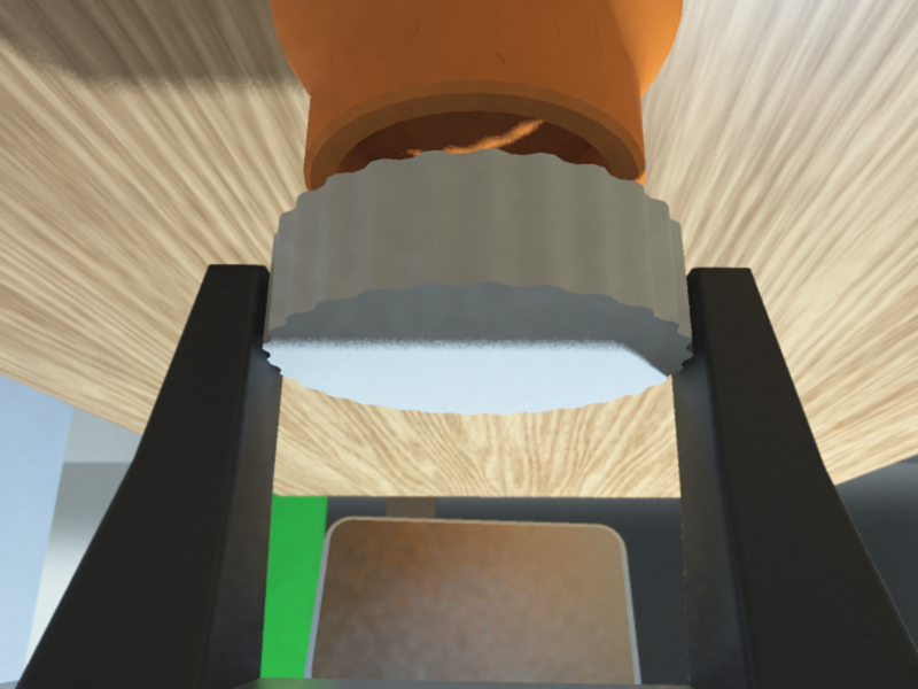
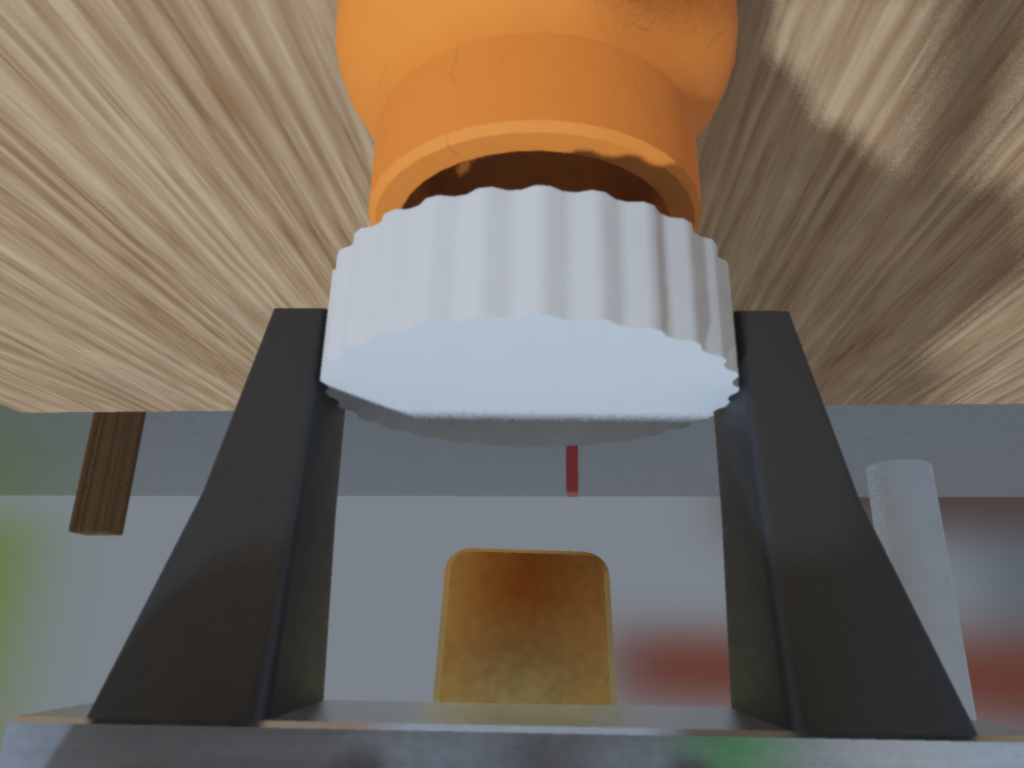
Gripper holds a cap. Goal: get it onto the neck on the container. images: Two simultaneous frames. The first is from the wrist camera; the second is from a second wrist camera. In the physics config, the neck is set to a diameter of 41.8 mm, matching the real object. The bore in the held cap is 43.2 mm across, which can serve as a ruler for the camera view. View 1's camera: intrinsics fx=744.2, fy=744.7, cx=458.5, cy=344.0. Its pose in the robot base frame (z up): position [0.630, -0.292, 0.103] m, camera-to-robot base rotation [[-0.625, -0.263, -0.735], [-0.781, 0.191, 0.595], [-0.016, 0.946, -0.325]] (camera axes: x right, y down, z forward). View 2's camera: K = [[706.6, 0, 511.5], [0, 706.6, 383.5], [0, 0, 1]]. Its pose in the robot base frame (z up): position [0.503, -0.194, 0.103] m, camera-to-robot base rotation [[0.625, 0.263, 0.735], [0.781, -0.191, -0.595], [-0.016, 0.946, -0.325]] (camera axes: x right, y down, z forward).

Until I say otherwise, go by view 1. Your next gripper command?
It's lined up and straight, so slide it straight on.
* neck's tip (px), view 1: (473, 196)
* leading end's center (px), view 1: (477, 261)
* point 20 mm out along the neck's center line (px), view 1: (472, 348)
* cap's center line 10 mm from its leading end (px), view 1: (476, 340)
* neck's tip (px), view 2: (533, 235)
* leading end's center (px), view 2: (529, 298)
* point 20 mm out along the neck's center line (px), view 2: (532, 382)
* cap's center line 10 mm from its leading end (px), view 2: (528, 374)
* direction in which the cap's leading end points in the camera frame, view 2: [0.02, -0.95, 0.33]
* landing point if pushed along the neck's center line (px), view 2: (530, 235)
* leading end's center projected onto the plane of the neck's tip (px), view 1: (477, 196)
